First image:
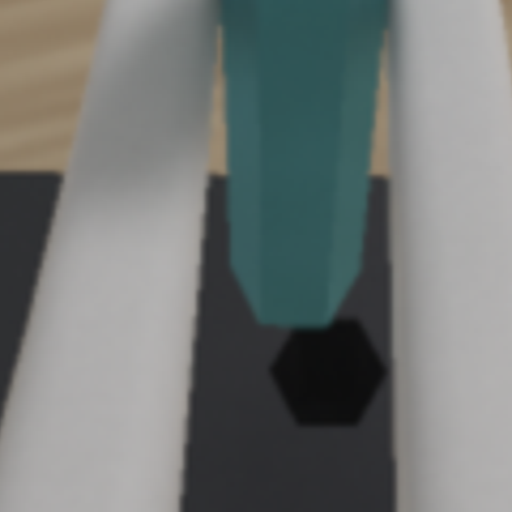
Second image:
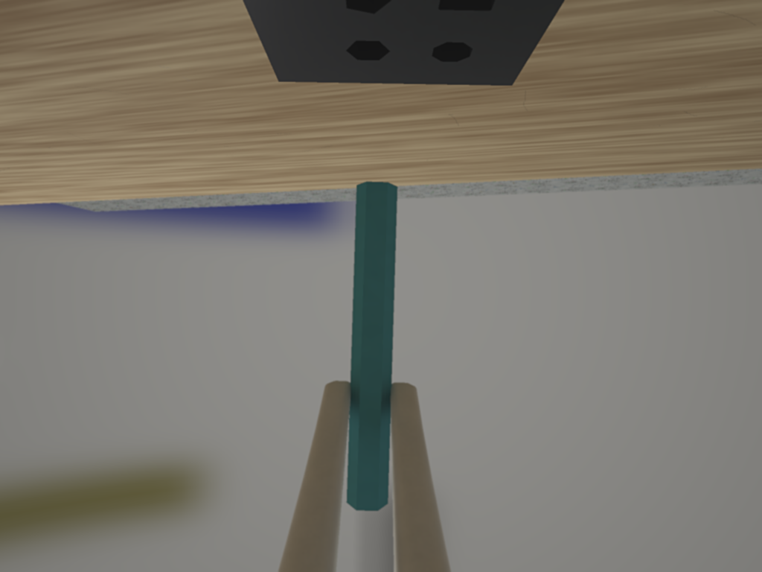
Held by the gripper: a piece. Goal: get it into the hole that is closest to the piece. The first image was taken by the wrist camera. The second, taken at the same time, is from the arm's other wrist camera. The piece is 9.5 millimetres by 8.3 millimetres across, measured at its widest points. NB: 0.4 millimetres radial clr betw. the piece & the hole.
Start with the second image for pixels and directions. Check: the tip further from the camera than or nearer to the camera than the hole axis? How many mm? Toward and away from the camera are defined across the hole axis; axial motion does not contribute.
Nearer, 1 mm

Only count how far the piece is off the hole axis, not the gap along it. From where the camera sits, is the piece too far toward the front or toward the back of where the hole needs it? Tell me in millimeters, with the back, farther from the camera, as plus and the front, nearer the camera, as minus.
-1 mm

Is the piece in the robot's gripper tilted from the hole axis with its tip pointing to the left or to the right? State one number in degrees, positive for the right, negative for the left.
+1

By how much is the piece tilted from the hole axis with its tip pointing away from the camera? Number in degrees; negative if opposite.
-1

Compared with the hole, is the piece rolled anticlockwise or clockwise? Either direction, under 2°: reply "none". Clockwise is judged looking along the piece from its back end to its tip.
none
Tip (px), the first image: (295, 269)
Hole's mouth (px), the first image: (328, 371)
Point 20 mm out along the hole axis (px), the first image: (329, 301)
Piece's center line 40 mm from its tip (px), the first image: (302, 43)
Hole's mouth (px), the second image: (368, 50)
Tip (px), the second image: (377, 185)
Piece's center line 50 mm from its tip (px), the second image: (370, 402)
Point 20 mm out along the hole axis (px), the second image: (366, 134)
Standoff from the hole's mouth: 32 mm
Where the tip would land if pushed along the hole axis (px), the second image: (378, 48)
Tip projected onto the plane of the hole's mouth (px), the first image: (298, 387)
